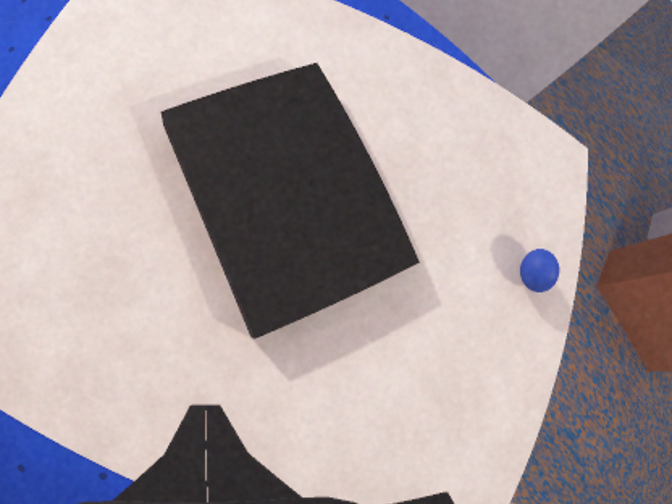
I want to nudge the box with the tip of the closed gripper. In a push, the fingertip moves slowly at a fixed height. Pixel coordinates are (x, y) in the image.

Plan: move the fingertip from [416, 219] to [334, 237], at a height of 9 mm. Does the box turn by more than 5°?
Yes
